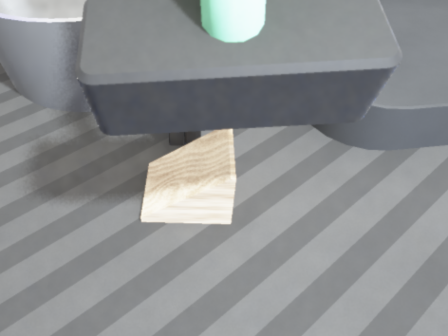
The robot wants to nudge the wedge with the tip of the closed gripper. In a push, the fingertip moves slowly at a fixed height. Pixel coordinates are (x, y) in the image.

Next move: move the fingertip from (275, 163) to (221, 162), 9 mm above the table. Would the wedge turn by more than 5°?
Yes
